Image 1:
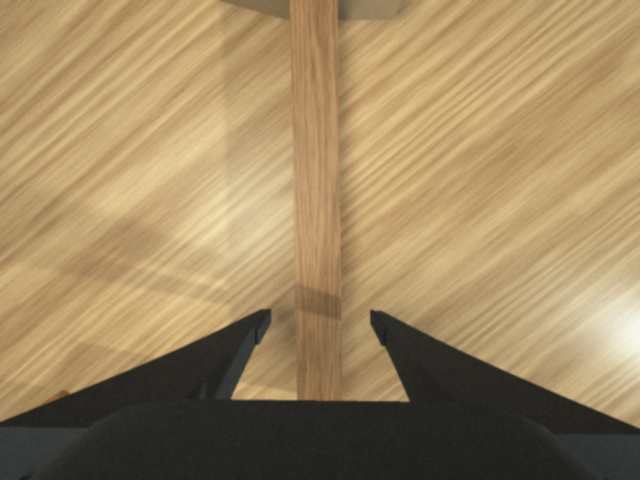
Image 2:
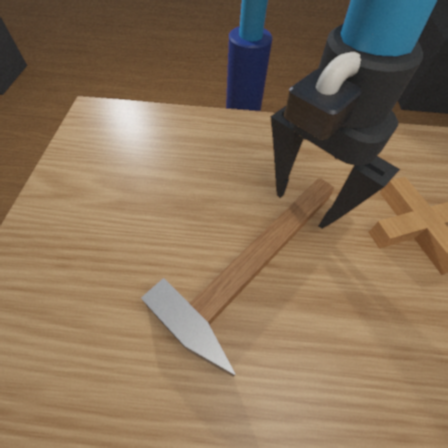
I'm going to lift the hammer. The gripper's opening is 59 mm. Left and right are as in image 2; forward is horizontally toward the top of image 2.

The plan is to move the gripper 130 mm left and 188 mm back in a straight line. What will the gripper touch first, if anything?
The hammer
